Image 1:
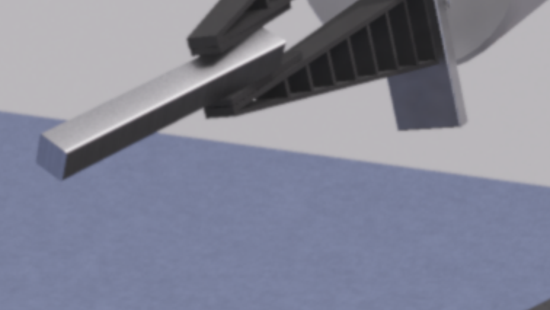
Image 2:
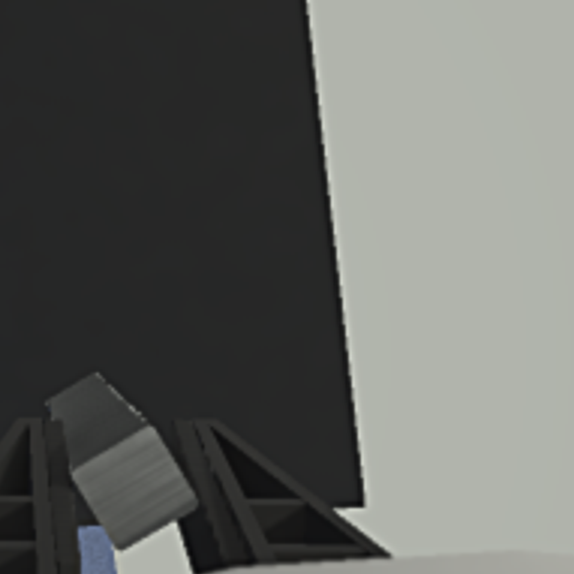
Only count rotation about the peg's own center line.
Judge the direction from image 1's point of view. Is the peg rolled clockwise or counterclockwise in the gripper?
clockwise
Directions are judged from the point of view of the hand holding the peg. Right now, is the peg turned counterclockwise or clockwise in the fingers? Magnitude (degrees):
31° counterclockwise
